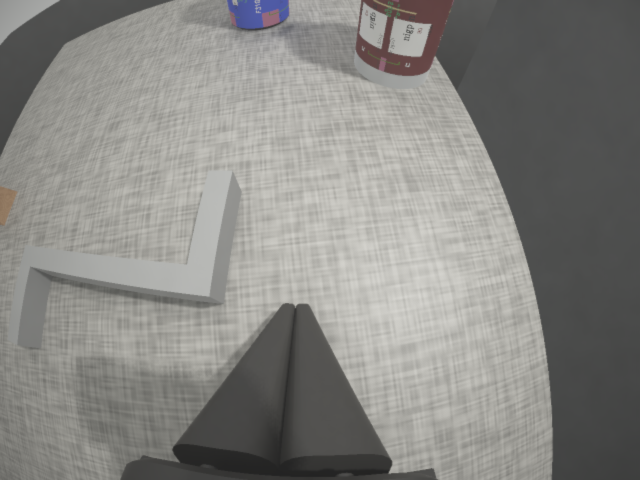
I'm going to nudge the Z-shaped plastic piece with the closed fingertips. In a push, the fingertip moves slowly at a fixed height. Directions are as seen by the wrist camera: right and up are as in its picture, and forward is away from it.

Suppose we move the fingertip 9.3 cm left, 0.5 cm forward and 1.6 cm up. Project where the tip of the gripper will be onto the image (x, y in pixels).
(142, 278)

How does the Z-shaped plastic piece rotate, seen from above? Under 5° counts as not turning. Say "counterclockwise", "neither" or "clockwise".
neither

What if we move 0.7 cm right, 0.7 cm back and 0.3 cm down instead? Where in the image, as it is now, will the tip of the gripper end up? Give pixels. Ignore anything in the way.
(309, 325)

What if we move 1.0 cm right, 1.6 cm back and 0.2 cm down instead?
(315, 328)

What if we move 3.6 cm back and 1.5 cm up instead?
(288, 301)

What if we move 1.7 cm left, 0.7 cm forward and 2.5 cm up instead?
(265, 266)
